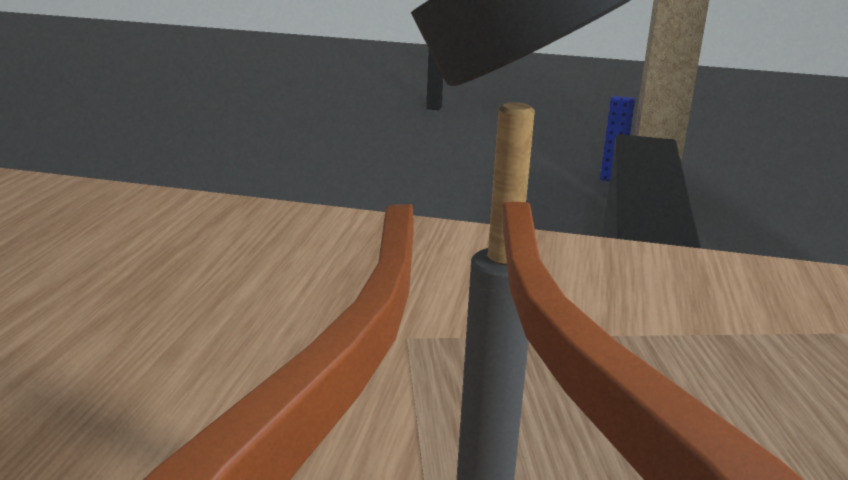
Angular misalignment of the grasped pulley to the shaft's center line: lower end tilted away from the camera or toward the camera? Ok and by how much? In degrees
Toward, 6 degrees

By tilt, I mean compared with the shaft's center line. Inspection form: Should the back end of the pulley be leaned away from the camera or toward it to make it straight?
The back end should be leaned 6° toward the camera.
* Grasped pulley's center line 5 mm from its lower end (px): [546, 9]

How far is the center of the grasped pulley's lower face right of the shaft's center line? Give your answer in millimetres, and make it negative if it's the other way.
+7

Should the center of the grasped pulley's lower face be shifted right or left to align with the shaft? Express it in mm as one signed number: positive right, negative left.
-7

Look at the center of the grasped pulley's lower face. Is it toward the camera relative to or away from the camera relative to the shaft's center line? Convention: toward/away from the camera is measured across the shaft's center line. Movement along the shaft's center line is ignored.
Away
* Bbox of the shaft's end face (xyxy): [503, 102, 530, 109]
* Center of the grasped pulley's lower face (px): [556, 31]
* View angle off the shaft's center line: 75 degrees
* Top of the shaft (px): [516, 106]

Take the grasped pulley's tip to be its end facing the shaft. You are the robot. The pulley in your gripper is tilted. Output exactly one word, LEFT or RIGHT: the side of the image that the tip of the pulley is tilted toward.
RIGHT
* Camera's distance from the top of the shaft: 17.7 cm
